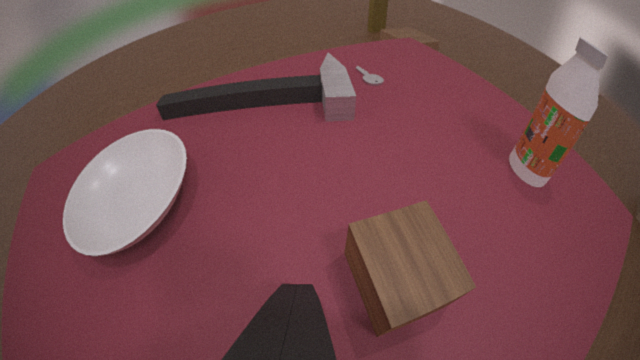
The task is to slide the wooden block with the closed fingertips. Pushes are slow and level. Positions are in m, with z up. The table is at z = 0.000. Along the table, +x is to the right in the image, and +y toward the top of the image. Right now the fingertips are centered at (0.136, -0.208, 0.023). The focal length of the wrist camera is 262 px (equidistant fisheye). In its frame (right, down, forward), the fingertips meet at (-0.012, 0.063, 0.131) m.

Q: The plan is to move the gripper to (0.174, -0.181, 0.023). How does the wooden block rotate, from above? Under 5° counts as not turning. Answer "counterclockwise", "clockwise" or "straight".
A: clockwise
